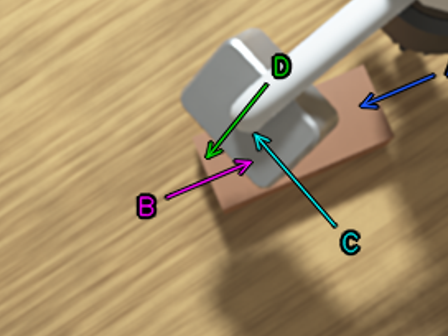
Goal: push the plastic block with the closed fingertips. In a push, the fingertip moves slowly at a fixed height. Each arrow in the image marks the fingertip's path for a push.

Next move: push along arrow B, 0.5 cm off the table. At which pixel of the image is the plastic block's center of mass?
(292, 141)

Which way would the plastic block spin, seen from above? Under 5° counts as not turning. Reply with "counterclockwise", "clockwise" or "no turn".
no turn
